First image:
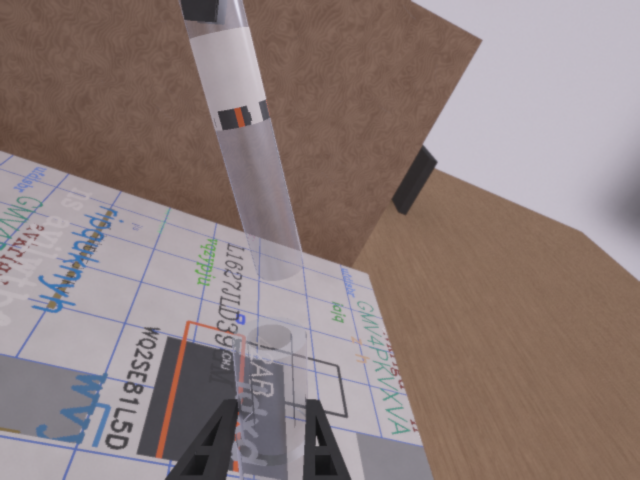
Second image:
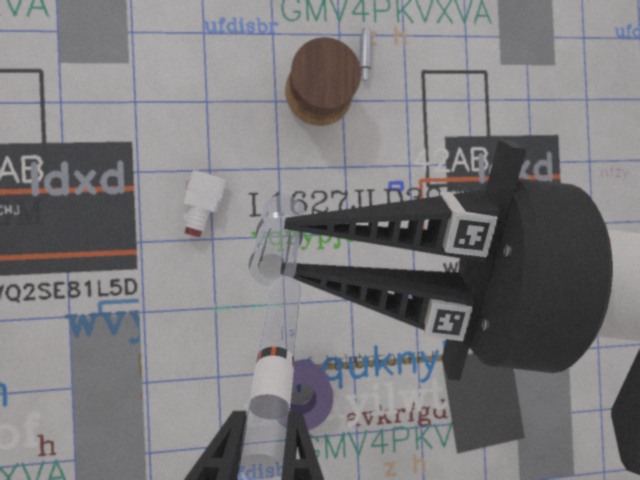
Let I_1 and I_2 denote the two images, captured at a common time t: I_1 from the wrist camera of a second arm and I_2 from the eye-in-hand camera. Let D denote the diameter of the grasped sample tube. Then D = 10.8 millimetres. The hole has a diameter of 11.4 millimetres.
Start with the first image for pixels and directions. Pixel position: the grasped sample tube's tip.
(281, 269)
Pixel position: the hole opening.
(269, 336)
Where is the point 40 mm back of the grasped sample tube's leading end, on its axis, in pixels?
(231, 81)
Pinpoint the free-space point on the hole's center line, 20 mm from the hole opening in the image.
(265, 265)
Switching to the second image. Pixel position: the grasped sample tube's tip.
(285, 286)
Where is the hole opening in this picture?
(272, 266)
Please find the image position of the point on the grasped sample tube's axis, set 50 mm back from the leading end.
(268, 412)
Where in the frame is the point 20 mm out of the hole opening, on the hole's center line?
(266, 292)
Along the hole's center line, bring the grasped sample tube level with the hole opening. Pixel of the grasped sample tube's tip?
(290, 258)
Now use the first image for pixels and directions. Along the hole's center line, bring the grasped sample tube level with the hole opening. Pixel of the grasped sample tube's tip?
(284, 353)
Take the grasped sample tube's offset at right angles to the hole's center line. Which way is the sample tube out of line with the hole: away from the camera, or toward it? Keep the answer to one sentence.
It is out of line toward the camera.
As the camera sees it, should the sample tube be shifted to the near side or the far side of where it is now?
the far side
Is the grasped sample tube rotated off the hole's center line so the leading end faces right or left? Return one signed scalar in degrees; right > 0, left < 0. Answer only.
11
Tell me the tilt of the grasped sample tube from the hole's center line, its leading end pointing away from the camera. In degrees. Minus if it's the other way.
-1
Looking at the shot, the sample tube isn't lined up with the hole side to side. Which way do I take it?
Left
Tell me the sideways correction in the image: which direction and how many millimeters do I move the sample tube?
Left, 3.5 mm
